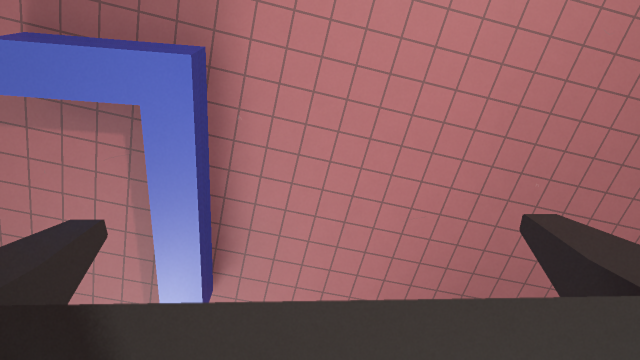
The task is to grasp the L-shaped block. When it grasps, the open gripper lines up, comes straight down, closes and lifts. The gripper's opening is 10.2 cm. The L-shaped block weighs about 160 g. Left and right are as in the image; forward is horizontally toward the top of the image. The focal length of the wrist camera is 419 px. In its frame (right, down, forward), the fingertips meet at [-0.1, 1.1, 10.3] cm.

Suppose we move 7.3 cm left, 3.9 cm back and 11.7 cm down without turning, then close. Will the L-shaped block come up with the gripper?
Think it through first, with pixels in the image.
Open fingertips: [81, 177] and [272, 175]
Their height above the table: 2.6 cm
Way in: clear.
The fingers overlap it by 0.3 cm from their tips.
Width at the pads: 2.6 cm
Once gripped, the pads press on it about 5° from head-on.
Weight: about 160 g
Center of mass: [154, 160], 1.6 cm horizontally from the middle of where it's gripped
The pads can hold that.
Answer: Yes.
